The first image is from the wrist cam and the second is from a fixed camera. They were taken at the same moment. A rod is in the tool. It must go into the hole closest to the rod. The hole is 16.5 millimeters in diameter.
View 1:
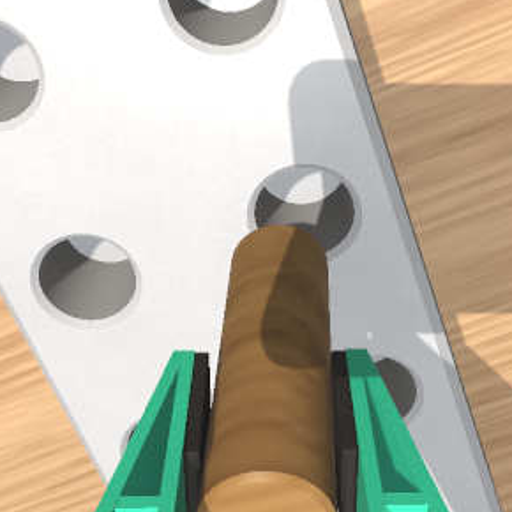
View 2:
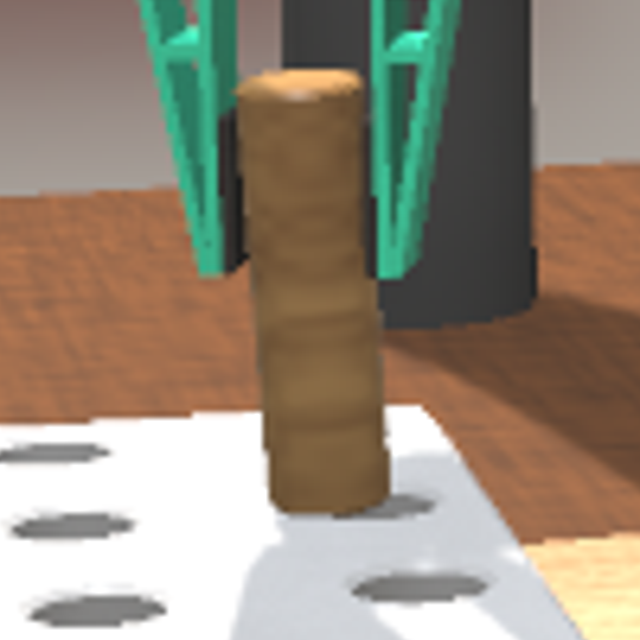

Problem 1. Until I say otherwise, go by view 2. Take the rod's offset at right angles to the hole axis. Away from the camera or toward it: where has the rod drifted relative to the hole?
Toward it
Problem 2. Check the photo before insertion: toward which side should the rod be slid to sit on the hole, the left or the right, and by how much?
The right, 5.5 mm
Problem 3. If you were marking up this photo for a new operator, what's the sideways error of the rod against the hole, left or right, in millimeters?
Left, 5.5 mm
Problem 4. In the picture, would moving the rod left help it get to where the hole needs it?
No
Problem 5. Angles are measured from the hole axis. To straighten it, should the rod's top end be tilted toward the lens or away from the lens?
Away from the lens, 2 degrees.
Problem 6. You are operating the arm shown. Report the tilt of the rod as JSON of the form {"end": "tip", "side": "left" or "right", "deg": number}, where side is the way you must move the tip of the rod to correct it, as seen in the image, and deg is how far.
{"end": "tip", "side": "left", "deg": 2}
